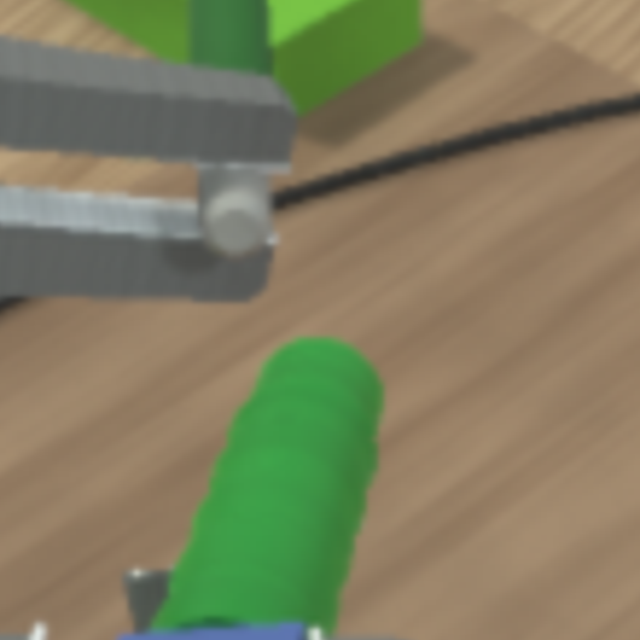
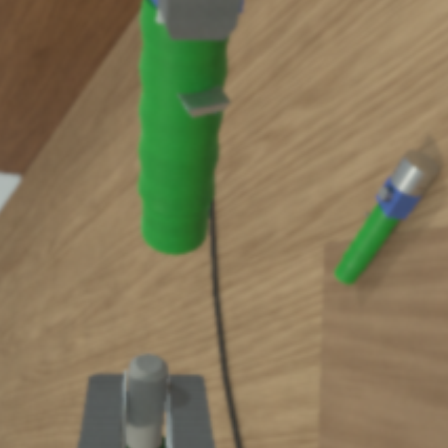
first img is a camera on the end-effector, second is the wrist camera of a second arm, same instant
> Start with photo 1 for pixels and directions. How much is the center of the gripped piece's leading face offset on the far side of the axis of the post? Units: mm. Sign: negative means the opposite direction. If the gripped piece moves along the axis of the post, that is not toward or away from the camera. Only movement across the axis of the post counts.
4.5

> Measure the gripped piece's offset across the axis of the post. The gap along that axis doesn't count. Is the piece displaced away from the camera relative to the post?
Yes
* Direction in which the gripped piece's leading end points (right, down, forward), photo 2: [-0.01, 0.73, 0.69]
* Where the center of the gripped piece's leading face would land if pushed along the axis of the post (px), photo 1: x=309, y=269

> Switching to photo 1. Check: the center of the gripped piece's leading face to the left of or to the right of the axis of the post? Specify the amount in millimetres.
6.6 mm right

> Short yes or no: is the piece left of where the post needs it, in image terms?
No
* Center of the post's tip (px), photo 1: x=236, y=231
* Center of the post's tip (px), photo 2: x=149, y=363
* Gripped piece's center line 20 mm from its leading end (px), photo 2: x=179, y=140
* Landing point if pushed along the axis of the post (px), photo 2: x=165, y=334

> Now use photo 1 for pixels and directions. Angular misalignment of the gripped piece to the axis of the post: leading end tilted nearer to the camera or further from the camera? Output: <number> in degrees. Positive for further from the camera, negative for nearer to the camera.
5

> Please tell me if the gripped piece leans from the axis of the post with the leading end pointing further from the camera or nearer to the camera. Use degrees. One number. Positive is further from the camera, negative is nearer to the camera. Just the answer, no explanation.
5
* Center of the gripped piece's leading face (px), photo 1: x=320, y=393
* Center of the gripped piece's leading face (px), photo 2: x=174, y=231
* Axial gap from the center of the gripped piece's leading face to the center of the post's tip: 22.7 mm
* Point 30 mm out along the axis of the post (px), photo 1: x=241, y=397

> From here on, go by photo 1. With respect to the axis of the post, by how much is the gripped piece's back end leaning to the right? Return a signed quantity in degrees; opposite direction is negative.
-11

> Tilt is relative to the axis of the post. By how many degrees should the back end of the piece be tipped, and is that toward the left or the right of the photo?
11°, toward the right.
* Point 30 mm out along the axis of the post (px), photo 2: x=159, y=219
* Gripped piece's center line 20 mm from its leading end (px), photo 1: x=283, y=509
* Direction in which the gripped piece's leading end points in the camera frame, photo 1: [0.18, -0.34, 0.92]

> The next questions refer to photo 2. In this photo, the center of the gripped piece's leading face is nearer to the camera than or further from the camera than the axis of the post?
Further

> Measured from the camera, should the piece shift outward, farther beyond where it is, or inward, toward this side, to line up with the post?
Inward
